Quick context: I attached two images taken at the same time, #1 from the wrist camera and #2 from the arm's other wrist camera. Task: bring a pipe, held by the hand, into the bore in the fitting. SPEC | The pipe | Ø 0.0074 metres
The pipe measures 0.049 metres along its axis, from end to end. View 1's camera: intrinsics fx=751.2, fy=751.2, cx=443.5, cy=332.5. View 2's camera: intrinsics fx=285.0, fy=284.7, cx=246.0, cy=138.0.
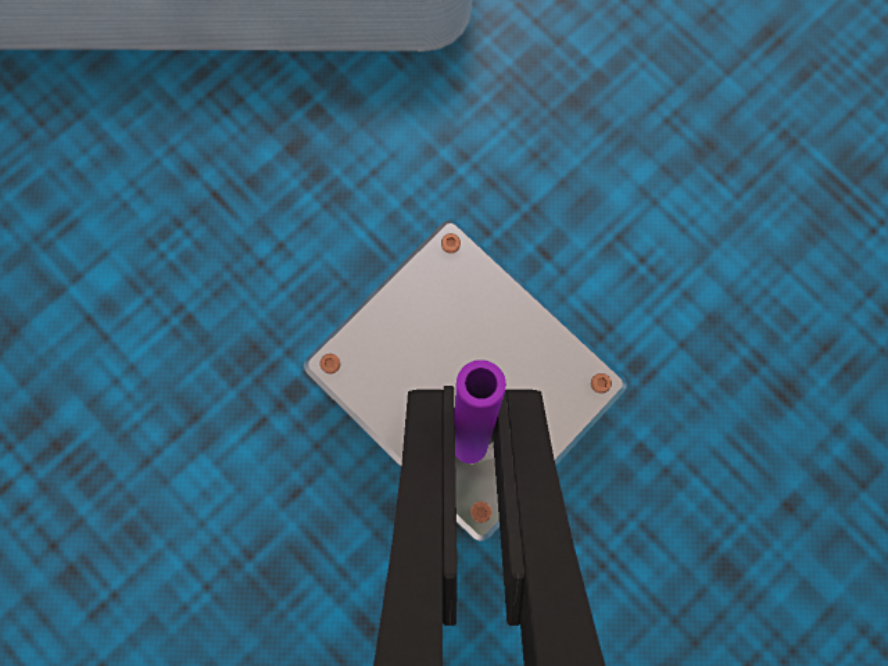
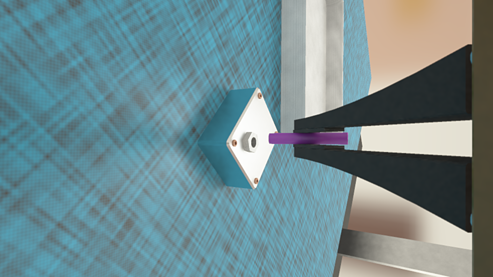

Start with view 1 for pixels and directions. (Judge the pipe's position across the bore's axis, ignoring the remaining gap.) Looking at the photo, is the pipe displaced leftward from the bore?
Yes
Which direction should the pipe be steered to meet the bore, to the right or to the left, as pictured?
It should be steered to the right.
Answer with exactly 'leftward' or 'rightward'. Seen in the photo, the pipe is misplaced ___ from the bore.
leftward
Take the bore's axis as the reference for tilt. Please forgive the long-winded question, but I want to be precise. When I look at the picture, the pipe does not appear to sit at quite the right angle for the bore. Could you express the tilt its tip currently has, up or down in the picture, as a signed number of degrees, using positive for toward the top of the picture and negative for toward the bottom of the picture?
-9°
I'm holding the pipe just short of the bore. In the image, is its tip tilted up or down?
Down
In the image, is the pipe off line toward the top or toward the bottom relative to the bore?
Toward the bottom
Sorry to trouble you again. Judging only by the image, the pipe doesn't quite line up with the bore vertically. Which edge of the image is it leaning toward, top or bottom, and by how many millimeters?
Bottom, 3.8 mm
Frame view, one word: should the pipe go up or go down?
up
